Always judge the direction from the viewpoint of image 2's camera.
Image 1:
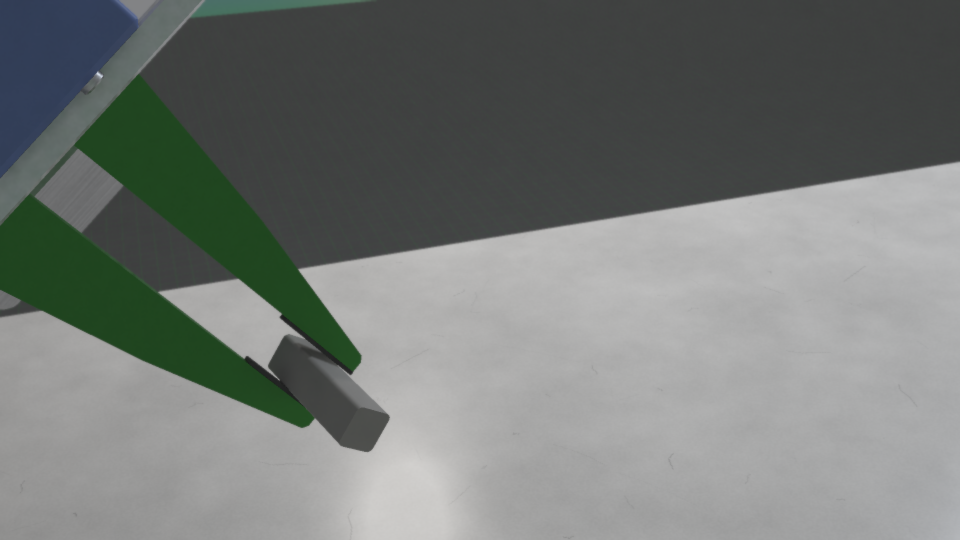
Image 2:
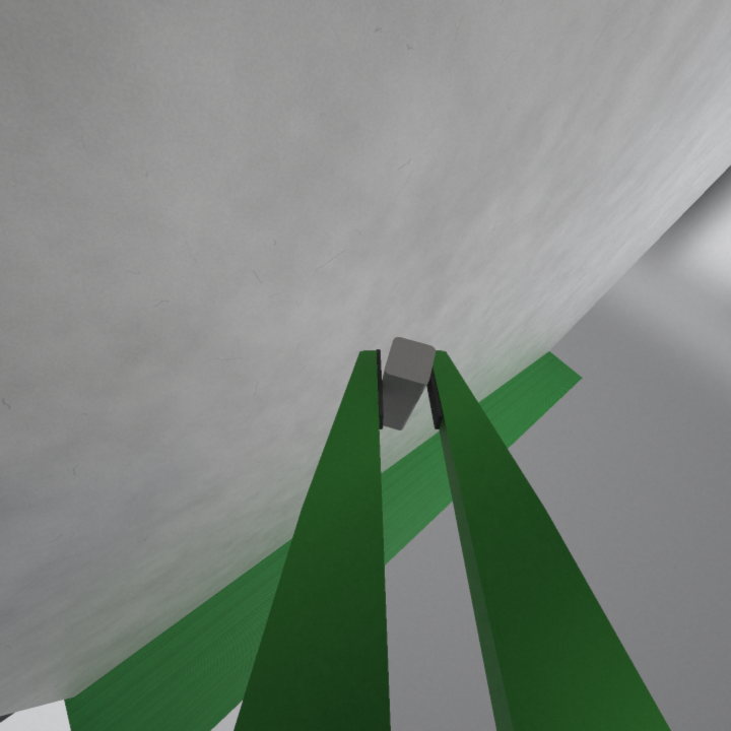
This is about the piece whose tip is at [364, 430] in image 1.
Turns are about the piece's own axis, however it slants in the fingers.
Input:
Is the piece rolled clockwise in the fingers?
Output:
yes
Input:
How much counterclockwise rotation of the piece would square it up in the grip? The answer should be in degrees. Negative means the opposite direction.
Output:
16
